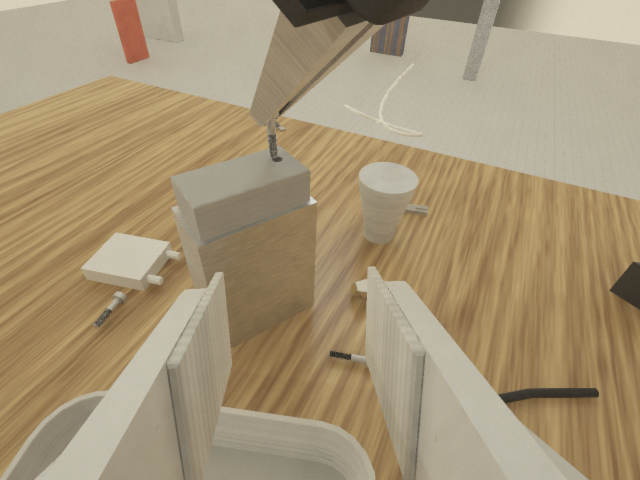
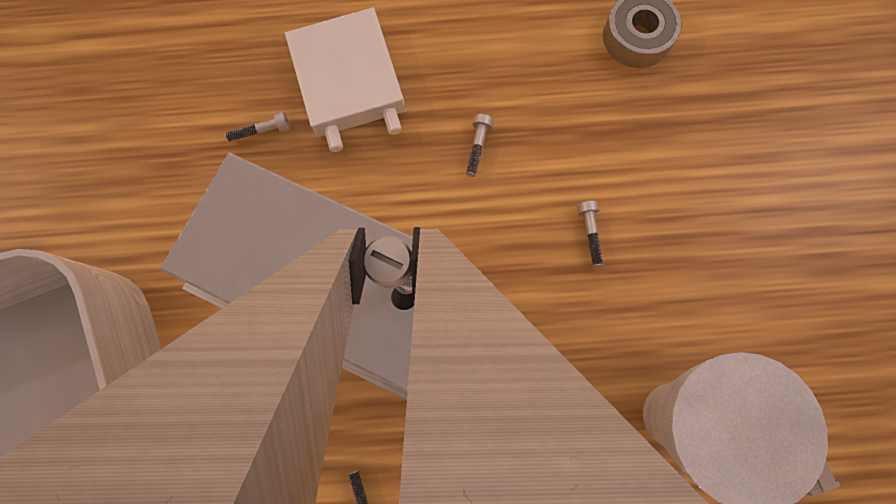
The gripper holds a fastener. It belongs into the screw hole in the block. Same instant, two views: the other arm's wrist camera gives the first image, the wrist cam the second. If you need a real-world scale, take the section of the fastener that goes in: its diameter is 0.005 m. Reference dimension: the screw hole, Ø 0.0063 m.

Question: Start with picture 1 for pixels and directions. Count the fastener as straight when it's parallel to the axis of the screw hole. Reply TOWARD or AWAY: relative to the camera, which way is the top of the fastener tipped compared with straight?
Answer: TOWARD
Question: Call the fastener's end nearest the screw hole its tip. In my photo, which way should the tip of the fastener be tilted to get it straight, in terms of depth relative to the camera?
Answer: Toward the camera
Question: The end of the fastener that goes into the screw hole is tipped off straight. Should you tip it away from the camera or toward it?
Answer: toward
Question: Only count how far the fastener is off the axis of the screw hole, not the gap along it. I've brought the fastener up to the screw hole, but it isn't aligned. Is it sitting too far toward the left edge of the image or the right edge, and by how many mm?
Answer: The left edge, 2.1 mm
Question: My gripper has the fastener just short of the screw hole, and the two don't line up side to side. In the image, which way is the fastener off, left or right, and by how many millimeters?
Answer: Left, 2.1 mm
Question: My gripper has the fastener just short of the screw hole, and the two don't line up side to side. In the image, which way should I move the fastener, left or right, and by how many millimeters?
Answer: Right, 2.1 mm
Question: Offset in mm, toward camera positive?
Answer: -2.2 mm
